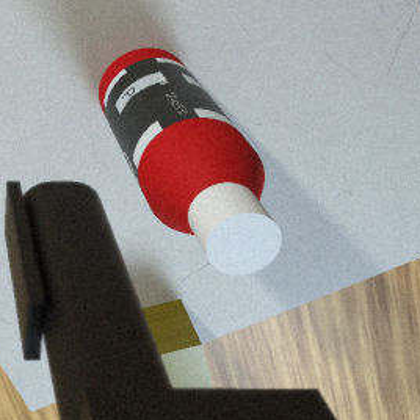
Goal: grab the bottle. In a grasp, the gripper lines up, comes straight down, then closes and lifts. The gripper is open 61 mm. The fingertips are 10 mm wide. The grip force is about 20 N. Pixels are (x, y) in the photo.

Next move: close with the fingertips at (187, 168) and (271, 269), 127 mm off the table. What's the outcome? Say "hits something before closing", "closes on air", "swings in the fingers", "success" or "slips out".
success
